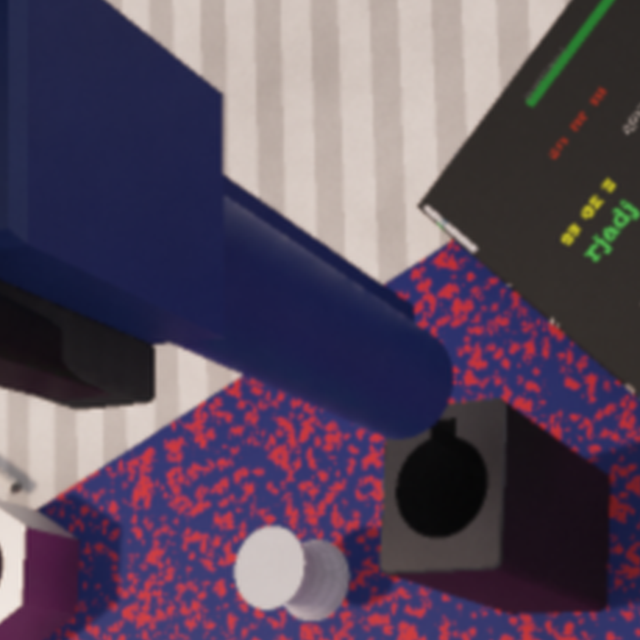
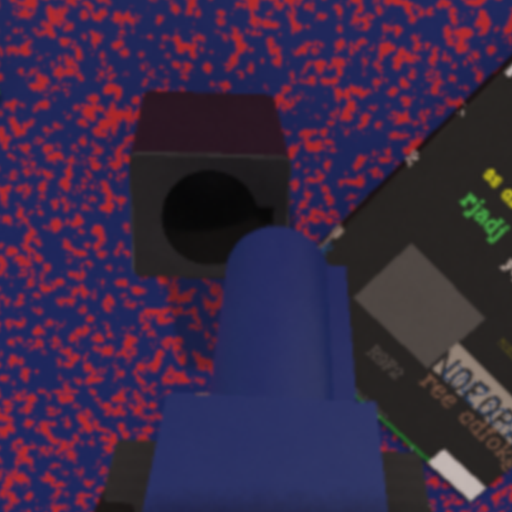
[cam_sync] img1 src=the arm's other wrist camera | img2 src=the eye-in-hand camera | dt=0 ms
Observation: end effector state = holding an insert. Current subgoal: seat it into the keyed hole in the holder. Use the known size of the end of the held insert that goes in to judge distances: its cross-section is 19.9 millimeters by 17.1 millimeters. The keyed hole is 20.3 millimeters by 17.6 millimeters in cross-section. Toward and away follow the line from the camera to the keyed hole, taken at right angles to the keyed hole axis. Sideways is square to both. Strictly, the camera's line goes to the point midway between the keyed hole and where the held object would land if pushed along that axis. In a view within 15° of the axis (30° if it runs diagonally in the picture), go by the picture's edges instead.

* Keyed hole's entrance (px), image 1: [441, 486]
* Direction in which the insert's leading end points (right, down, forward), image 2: [0.01, -0.58, 0.81]
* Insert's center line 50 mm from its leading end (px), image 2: [270, 432]
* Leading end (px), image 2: [277, 272]
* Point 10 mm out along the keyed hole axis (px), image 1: [410, 471]
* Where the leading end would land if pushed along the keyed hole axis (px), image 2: [271, 237]
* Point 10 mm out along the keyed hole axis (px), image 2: [210, 237]
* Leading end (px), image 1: [405, 384]
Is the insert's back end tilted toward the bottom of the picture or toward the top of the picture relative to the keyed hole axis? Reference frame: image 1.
Down
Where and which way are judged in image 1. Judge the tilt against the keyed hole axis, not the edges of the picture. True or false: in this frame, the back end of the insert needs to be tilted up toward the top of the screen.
True
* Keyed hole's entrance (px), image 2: [210, 218]
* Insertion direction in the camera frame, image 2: [-0.07, -0.54, 0.84]
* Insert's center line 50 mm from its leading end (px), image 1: [195, 270]
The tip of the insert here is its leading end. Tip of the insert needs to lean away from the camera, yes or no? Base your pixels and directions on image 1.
No
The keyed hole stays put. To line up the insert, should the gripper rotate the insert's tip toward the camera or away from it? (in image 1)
Rotate the tip 5° toward the camera.
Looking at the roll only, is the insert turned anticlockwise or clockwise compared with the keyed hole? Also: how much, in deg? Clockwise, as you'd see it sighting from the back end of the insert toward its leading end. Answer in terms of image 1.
0°
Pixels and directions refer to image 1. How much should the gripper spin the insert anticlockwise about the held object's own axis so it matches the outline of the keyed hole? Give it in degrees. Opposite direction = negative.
0
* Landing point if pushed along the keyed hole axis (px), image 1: [460, 419]
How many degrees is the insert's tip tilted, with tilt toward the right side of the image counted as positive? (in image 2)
5°
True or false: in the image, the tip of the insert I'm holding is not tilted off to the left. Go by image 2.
True
